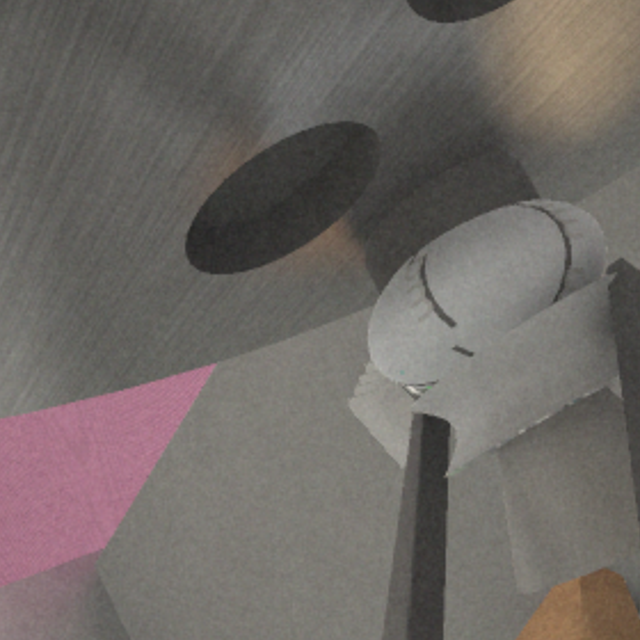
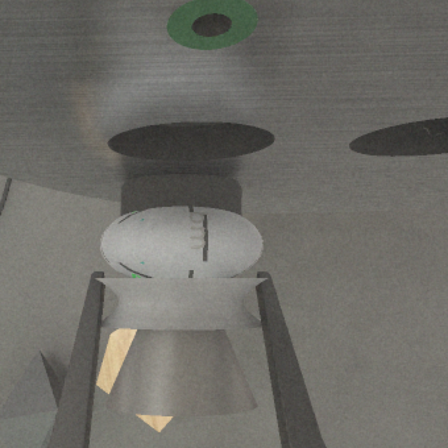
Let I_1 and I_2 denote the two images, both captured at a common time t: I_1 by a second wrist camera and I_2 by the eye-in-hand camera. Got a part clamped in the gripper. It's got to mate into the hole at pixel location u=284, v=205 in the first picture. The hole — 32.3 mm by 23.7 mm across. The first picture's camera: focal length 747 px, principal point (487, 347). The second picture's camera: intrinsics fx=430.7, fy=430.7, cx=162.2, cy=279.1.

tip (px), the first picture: (437, 211)
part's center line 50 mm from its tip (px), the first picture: (592, 497)
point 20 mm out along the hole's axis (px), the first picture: (354, 341)
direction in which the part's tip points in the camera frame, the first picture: [-0.47, -0.87, 0.17]
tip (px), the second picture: (181, 184)
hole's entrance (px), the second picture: (190, 144)
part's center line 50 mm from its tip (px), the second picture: (181, 374)
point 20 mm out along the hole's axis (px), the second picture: (192, 246)
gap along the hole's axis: 1 mm
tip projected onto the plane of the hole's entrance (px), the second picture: (180, 179)
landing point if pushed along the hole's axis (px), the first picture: (433, 205)
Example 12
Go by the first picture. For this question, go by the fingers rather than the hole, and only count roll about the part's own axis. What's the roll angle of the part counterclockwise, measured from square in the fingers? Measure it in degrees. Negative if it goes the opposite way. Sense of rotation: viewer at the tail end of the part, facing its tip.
0
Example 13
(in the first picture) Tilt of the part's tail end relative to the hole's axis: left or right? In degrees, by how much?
left, 1°
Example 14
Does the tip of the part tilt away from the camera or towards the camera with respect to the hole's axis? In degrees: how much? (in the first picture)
towards, 1°
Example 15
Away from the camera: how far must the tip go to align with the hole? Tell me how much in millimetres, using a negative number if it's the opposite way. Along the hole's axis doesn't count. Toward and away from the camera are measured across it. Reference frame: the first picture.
-23
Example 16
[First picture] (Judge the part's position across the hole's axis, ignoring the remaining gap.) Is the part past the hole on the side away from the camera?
Yes
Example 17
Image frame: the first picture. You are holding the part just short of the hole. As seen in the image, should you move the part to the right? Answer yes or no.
No
